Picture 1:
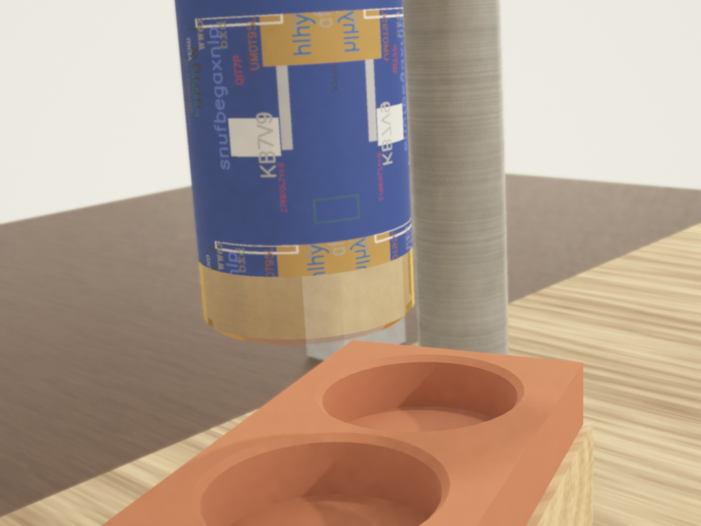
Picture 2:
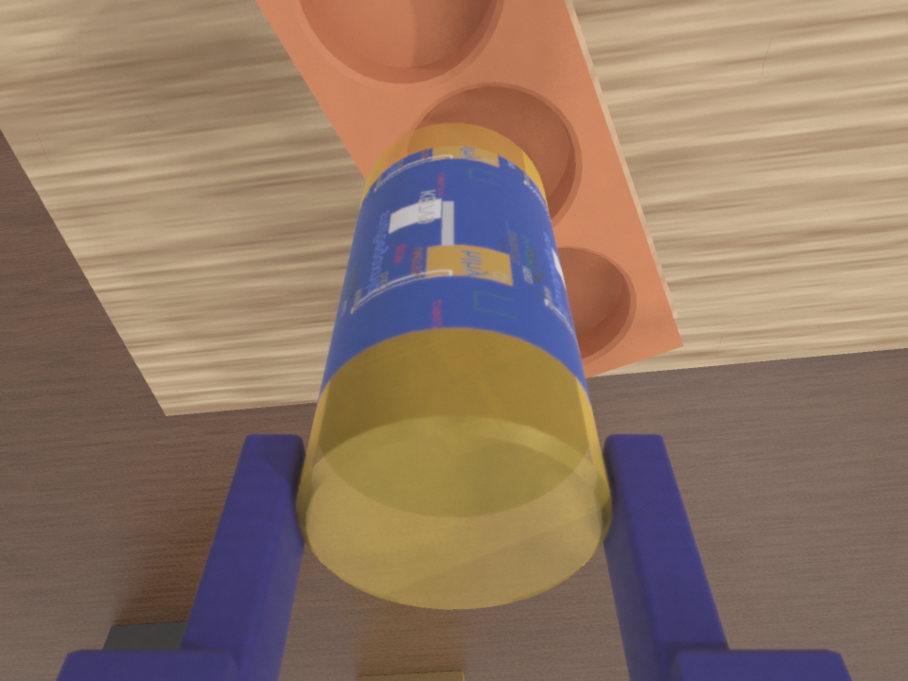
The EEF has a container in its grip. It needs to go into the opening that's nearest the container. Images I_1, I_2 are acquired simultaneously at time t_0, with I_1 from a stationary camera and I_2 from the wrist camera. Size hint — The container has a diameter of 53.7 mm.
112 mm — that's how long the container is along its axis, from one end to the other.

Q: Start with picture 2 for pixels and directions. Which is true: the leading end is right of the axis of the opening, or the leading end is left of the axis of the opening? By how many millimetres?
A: left, 12 mm
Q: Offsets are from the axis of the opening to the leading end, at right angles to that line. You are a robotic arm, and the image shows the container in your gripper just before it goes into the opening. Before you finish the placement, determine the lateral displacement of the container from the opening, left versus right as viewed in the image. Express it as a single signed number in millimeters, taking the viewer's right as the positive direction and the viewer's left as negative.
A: -12 mm
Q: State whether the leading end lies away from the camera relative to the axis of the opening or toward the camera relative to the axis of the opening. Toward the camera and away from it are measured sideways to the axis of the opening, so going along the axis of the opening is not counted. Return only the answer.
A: toward
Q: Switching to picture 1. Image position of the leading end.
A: (309, 313)
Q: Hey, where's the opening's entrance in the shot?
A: (320, 485)
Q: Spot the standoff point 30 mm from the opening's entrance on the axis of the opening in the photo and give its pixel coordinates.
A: (313, 372)
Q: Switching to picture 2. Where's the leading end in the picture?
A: (453, 208)
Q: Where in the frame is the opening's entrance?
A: (490, 175)
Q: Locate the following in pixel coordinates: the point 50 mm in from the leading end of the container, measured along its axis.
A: (453, 310)
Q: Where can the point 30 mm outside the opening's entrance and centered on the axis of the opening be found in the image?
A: (493, 218)
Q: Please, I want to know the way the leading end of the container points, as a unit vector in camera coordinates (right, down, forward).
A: [0.00, -0.64, 0.77]
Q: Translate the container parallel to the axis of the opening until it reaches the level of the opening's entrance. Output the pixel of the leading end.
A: (453, 150)
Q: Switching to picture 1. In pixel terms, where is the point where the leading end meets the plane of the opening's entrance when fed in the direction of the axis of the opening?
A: (319, 458)
